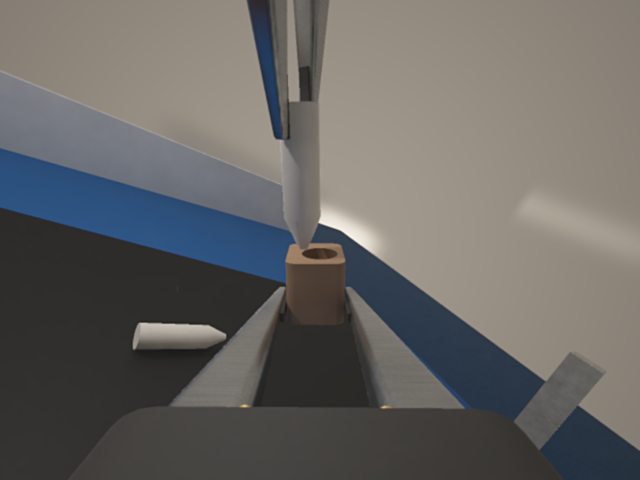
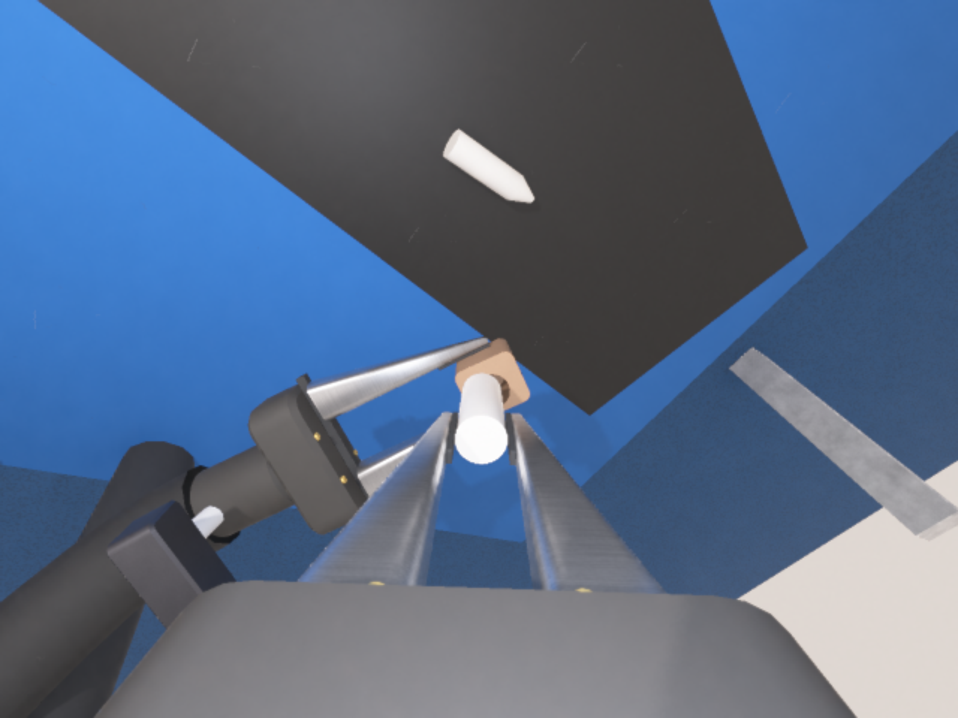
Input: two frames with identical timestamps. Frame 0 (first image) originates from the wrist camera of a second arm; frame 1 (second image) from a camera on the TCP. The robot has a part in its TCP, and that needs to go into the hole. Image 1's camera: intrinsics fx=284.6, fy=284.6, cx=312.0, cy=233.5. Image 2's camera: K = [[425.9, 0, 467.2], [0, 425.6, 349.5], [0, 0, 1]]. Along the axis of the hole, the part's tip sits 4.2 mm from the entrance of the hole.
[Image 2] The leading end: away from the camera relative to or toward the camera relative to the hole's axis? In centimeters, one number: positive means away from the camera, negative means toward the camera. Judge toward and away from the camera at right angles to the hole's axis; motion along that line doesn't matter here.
-0.9
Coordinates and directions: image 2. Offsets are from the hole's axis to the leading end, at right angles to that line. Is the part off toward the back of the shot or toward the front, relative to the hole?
Toward the front
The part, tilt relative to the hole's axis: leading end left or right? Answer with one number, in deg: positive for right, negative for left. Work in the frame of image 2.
2
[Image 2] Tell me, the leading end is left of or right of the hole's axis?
Left
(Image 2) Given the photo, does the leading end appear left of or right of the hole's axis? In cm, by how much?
Left, 0.5 cm
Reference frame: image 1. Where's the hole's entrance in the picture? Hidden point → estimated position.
(319, 253)
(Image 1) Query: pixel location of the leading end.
(303, 248)
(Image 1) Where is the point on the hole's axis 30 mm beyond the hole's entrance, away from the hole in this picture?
(319, 205)
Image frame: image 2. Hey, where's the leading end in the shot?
(481, 381)
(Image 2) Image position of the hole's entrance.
(491, 391)
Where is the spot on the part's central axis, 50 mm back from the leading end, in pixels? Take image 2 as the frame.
(481, 412)
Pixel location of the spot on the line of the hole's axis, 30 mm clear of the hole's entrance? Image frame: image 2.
(495, 409)
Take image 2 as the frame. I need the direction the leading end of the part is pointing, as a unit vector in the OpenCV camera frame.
[0.04, -0.23, 0.97]
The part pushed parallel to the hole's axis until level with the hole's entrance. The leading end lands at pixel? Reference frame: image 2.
(481, 379)
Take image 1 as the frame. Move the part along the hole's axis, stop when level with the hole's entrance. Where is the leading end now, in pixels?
(303, 254)
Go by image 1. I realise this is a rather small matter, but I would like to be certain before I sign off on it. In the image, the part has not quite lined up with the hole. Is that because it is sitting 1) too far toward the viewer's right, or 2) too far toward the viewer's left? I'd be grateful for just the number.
2
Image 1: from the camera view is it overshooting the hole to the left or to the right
to the left
